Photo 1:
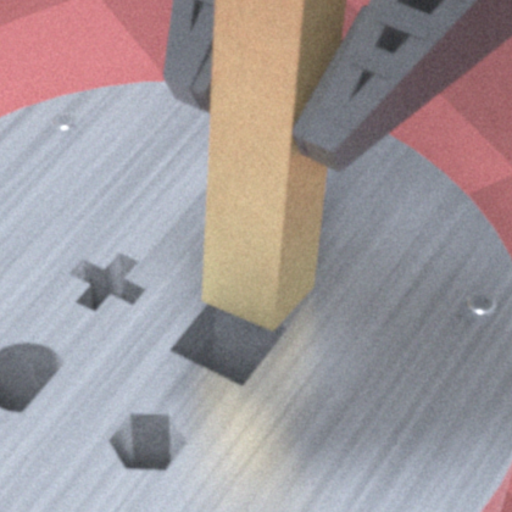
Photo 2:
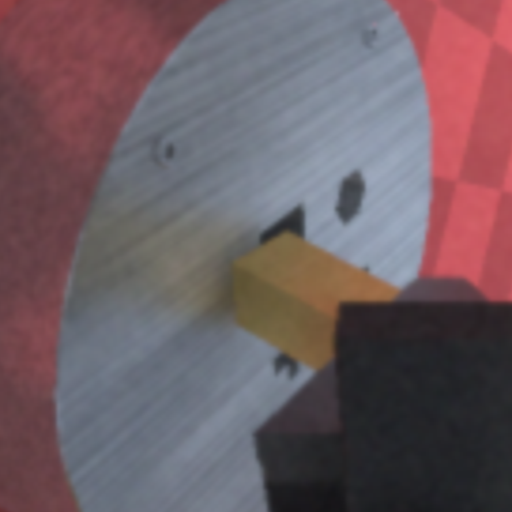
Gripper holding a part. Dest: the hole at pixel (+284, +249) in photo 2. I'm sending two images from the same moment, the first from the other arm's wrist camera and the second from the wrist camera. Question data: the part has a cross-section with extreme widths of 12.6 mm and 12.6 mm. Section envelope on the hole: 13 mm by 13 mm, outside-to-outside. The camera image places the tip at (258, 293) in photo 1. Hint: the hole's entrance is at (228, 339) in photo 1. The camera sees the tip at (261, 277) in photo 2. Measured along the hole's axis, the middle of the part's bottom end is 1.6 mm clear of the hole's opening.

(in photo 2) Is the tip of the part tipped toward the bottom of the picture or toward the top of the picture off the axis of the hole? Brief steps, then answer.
Tip at (261, 277)
10 mm back along its center line: (306, 302)
If it were straight, that would be at (312, 294)
The difference has a component of 9.0 px toward the bottom of the picture
At about 6.13 px/mm, that's 9.0 / 6.13 = 1.5 mm
Its back end leans asin(1.5 / 10) = 9° that way, so its tip points toward the top of the picture
=> up

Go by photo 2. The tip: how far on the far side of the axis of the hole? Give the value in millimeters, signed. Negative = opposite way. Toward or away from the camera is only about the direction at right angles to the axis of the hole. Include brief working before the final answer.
Photo 2: tip at (261, 277), hole at (284, 249)
Photo 1: tip at (258, 293), hole at (228, 339)
Let g be the gap along the axis, d the offset away from photo 2's camera, and s the offset downward in photo 2
s ≈ 5.8 mm
In photo 2 it looks -2.3 mm out along the axis: 0.86 g + 0.51 d - 0.01 s = -2.3
In photo 1 it looks 4.4 mm across the axis (right is positive): -0.93 d - 0.36 s = 4.4
Solving: g = 1.5 mm, d = -7.0 mm
=> -7.0

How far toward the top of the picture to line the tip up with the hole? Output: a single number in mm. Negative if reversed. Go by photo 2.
5.8

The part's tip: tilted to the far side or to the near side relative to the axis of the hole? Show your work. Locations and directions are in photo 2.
Tip at (261, 277)
10 mm back along its center line: (306, 302)
If it were straight, that would be at (312, 294)
The difference has a component of 2.8 px to the near side
At about 2.96 px/mm, that's 2.8 / 2.96 = 0.9 mm
Its back end leans asin(0.9 / 10) = 5° that way, so its tip points to the far side
=> far side
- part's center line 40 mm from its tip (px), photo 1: (276, 64)
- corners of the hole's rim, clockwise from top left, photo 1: (214, 294), (287, 329), (242, 386), (169, 350)
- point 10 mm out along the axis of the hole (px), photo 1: (229, 296)
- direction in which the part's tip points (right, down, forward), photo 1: [0.00, 0.72, 0.69]
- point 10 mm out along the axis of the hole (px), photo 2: (333, 265)
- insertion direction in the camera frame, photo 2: [-0.89, -0.29, 0.34]
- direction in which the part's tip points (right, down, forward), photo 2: [-0.80, -0.42, 0.42]
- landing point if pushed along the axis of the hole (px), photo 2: (253, 275)
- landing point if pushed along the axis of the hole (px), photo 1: (257, 300)
